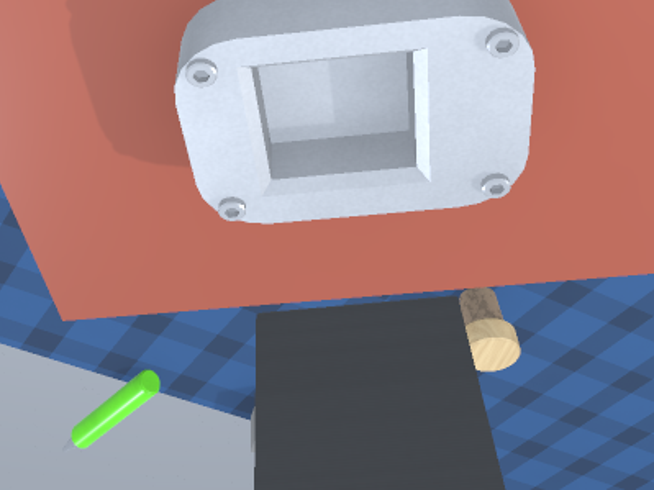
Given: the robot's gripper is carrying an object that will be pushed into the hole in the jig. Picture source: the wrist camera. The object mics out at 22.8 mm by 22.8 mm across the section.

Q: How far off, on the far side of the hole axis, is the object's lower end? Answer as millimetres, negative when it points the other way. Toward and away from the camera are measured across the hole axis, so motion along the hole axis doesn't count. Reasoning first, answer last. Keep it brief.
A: Tip at [362, 361], hole at [338, 127]
Gap along the axis ≈ 43.3 mm
Pushed straight in, it lands at [337, 117]
Its miss has a component of 10.7 px towards the camera
Scale that way ≈ 4.43 px/mm
Offset = 10.7 / 4.43 = 2.4 mm
Answer: -2.4

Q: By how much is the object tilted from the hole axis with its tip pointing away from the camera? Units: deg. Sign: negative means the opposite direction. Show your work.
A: If it were straight, the object would be seen about 59° from end-on
It's seen about 56° from end-on
Its rear end leans 59 - 56 = 3° towards the camera, so its tip points away from the camera
Answer: +3

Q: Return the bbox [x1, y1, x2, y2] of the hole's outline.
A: [250, 59, 418, 188]

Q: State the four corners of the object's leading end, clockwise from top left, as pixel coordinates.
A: [262, 312], [450, 295], [452, 406], [284, 420]

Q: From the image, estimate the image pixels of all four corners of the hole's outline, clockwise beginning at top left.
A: [250, 75], [414, 59], [418, 175], [271, 188]

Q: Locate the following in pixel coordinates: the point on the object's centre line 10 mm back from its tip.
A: [371, 444]

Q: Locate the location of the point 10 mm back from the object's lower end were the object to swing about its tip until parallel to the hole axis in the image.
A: [371, 446]

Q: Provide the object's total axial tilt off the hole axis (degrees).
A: 3
